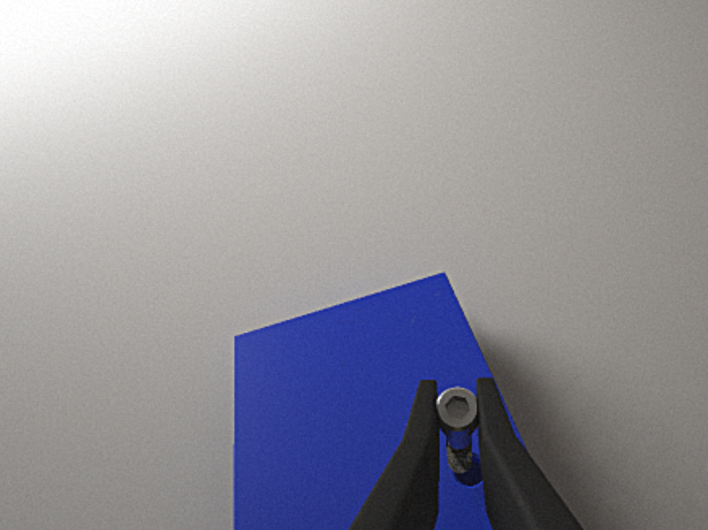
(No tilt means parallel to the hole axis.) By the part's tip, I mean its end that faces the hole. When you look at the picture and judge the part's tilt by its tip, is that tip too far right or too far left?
The tip is too far left.
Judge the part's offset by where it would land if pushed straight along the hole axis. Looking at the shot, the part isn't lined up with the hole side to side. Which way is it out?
Left
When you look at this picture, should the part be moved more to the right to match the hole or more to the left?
right
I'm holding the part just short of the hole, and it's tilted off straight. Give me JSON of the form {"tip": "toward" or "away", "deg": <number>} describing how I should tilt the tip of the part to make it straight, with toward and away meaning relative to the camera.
{"tip": "toward", "deg": 8}
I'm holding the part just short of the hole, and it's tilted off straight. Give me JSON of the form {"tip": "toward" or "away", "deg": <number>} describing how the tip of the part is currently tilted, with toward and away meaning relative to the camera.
{"tip": "away", "deg": 8}
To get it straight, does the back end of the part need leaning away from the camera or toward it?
Away from the camera
